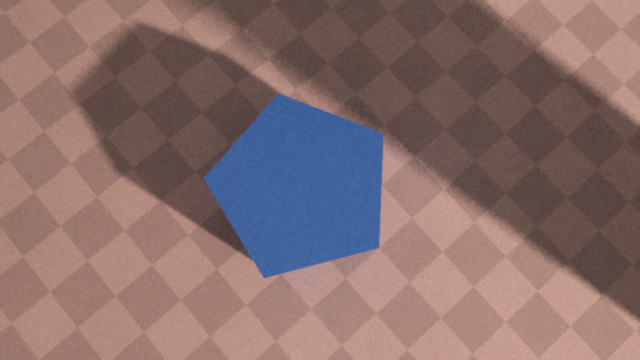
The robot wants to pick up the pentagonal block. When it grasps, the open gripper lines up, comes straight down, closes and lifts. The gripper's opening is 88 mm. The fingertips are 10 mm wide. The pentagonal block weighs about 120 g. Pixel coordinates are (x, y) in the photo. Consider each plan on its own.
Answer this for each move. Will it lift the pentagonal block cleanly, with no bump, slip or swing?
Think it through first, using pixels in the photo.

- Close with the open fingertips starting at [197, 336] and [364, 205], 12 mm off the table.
Way in: a finger hits the pentagonal block at [380, 208].
Answer: No.

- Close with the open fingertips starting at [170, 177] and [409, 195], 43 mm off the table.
Way in: clear.
Between the pads: nothing. They close 4 mm short of it.
Answer: No.
